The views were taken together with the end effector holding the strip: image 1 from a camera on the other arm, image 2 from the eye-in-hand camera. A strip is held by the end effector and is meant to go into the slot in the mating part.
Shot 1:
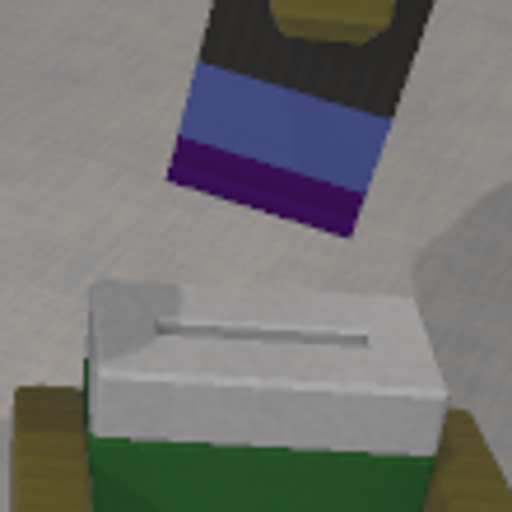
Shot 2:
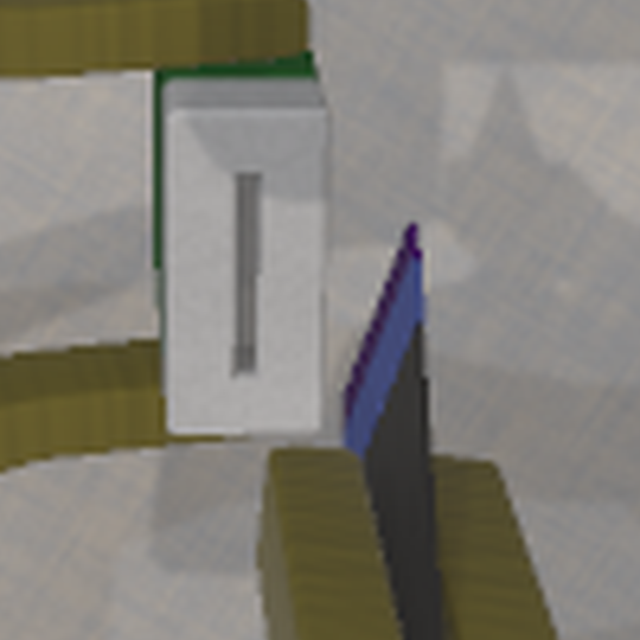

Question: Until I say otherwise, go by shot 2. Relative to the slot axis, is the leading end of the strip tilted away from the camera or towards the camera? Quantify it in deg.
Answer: towards, 4 degrees
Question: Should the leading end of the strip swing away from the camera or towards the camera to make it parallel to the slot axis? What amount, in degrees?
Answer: away, 4 degrees
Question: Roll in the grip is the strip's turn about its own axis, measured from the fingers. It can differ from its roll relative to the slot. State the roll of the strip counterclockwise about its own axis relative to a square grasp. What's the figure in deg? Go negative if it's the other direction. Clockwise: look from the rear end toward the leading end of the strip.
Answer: -10
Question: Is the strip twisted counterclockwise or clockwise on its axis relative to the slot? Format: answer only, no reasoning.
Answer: clockwise
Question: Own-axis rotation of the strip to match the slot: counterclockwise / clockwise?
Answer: counterclockwise
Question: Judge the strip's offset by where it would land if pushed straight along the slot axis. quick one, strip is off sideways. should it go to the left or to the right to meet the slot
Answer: to the left
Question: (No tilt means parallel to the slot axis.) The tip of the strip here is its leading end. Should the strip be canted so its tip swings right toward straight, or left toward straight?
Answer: Left
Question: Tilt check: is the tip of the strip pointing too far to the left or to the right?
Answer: right
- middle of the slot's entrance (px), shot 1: (264, 331)
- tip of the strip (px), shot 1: (257, 207)
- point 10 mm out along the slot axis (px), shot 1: (285, 201)
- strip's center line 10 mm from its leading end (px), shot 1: (294, 88)
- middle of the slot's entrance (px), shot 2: (247, 279)
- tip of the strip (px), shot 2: (379, 312)
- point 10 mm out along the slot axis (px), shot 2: (261, 362)
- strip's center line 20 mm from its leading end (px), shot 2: (386, 538)
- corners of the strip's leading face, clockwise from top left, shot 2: (408, 221), (419, 224), (351, 400), (341, 397)
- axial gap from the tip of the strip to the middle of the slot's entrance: 4.5 mm
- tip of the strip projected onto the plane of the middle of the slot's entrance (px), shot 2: (369, 276)
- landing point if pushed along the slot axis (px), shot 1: (249, 262)
